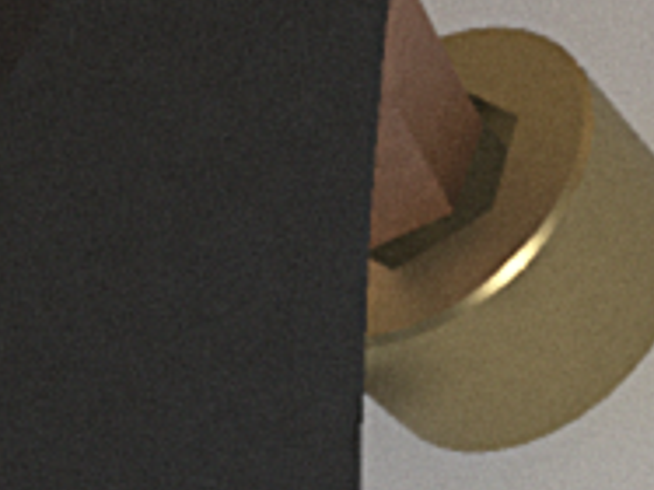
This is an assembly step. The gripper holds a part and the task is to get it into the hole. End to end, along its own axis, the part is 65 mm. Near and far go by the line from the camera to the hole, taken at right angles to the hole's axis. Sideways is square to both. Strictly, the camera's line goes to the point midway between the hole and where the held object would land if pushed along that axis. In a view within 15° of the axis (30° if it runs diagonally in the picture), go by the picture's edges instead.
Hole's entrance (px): (422, 174)
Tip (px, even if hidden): (389, 172)
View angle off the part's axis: 37°
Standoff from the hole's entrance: 1.8 mm
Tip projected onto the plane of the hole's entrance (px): (406, 190)
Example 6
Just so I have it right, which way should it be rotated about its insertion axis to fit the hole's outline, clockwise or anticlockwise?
Anticlockwise
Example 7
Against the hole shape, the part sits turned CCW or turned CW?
CW
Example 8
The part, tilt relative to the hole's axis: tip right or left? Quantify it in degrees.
8° left
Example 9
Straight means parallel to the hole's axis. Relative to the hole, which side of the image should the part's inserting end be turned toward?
Right
